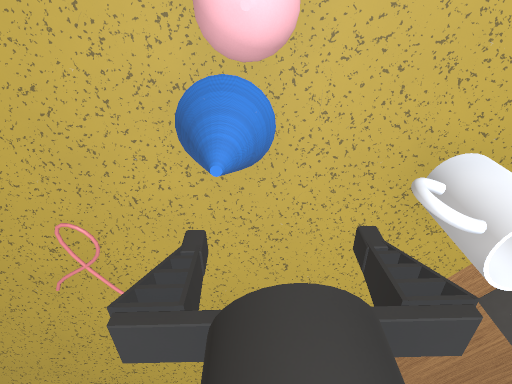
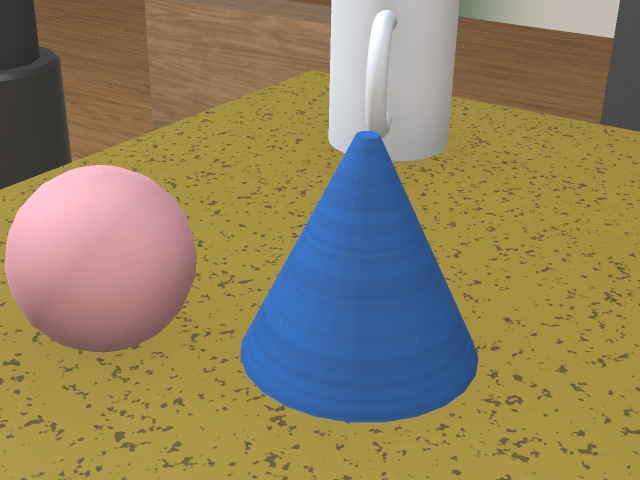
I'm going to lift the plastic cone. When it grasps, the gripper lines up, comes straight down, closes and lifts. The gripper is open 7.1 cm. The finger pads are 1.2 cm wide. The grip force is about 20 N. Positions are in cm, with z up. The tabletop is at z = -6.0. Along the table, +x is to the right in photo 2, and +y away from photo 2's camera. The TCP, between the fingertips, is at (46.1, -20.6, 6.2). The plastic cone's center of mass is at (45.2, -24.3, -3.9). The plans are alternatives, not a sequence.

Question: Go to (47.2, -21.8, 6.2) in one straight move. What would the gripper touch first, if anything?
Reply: Nothing

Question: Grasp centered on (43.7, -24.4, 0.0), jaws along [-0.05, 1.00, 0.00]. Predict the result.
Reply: It slips out as the fingers close.
